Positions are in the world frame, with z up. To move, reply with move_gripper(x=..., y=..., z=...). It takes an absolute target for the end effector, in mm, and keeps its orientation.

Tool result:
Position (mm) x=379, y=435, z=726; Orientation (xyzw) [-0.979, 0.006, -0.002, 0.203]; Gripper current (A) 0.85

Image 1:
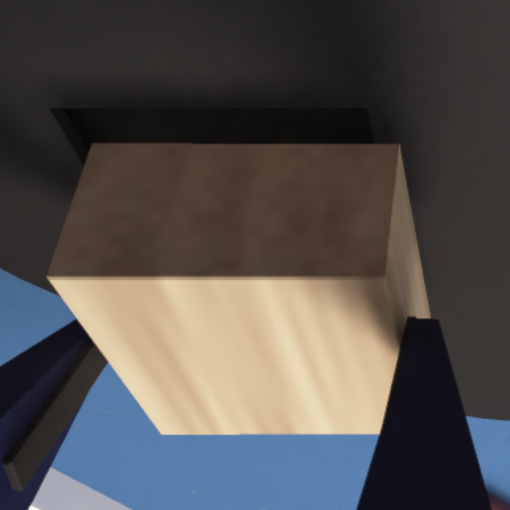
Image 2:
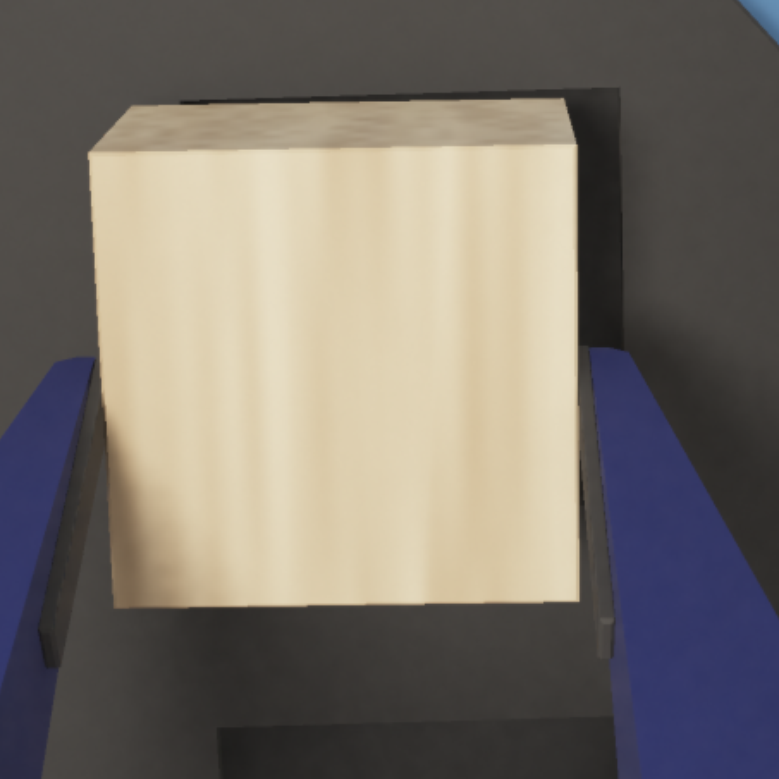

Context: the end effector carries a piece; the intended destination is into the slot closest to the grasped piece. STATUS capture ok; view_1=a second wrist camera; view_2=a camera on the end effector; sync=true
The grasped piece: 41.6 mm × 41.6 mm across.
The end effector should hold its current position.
move_gripper(x=379, y=435, z=726)
